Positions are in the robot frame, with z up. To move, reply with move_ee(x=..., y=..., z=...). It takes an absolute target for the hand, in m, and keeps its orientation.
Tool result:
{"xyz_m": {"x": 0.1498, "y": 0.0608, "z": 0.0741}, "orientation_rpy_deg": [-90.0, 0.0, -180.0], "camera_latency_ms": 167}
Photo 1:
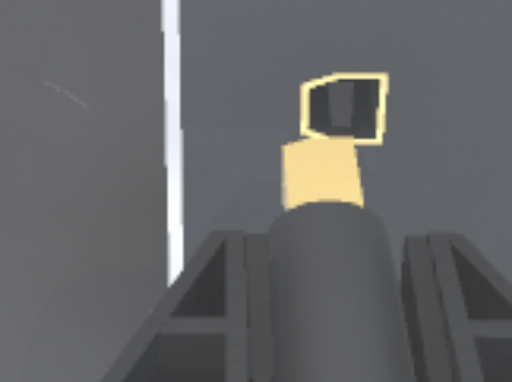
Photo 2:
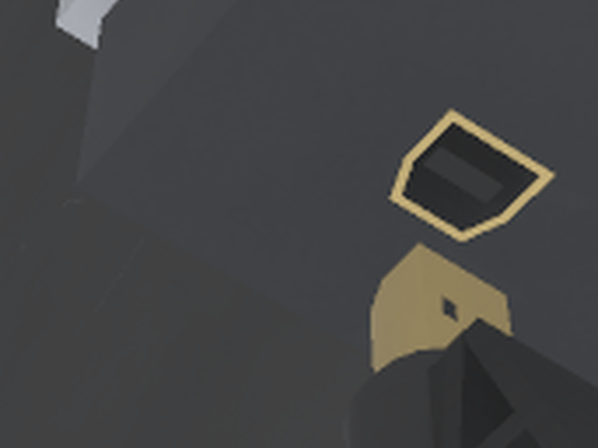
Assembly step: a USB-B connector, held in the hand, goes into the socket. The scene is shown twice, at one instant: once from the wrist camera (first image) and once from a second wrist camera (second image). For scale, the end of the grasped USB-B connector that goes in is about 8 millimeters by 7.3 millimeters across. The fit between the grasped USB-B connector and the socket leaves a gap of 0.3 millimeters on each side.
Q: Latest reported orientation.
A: [-90.0, 0.0, -180.0]

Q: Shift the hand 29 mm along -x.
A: move_ee(x=0.1208, y=0.0608, z=0.0741)
